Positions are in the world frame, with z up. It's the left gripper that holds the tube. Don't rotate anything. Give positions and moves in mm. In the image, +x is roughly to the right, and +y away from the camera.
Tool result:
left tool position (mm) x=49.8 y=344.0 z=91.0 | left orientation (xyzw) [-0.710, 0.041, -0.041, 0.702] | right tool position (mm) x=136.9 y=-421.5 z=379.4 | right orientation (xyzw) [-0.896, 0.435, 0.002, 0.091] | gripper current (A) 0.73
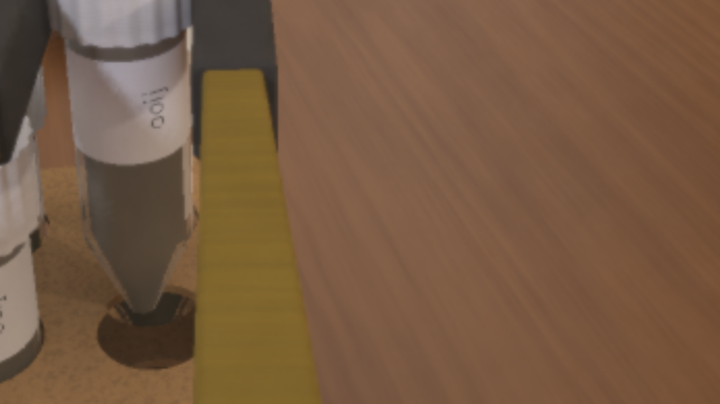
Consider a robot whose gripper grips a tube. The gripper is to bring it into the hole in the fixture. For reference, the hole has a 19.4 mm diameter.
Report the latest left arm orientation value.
[-0.710, 0.041, -0.041, 0.702]
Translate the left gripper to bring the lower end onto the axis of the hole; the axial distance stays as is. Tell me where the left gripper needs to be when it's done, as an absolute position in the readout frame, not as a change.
x=51.4 y=339.1 z=91.0
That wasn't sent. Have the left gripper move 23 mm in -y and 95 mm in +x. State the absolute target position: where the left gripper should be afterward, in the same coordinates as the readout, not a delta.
x=144.8 y=321.0 z=91.0
